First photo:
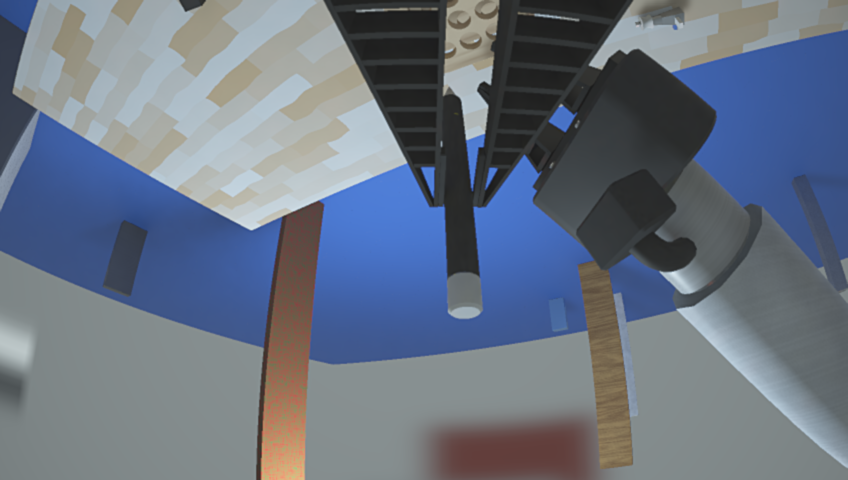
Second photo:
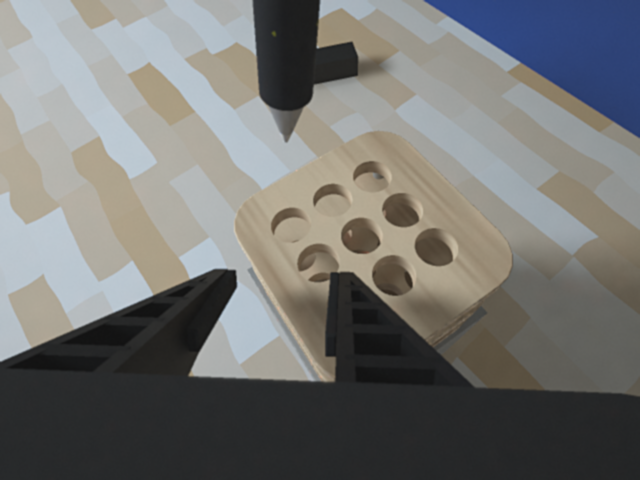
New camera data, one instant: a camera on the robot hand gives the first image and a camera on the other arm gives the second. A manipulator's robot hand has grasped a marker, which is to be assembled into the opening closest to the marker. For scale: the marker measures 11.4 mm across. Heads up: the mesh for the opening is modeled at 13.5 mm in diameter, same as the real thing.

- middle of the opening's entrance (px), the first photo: (445, 50)
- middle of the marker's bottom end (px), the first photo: (449, 87)
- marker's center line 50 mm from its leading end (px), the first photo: (454, 148)
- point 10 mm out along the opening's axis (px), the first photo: (446, 59)
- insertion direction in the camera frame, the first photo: [-0.01, -0.89, 0.45]
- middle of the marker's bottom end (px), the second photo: (286, 140)
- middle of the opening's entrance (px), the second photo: (290, 224)
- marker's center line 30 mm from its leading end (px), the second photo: (286, 22)
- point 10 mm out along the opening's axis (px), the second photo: (286, 209)
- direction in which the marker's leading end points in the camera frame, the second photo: [-0.08, 0.48, 0.88]
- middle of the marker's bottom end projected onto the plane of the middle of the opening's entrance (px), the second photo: (302, 222)
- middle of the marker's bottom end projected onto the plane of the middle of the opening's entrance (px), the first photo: (445, 45)
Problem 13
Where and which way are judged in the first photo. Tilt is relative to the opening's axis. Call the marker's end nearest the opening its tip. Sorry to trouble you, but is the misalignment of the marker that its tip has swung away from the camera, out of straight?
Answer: Yes
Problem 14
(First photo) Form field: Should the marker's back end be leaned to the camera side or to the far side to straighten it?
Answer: The back end should be leaned 8° to the far side.
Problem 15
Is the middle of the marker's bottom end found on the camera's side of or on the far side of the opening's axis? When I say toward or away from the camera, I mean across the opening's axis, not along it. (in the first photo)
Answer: camera's side
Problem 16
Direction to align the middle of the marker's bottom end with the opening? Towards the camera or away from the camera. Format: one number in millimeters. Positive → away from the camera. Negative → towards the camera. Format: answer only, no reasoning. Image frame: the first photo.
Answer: 4
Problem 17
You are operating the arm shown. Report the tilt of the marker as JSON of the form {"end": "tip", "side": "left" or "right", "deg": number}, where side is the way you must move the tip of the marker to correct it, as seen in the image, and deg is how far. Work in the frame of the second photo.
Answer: {"end": "tip", "side": "right", "deg": 8}
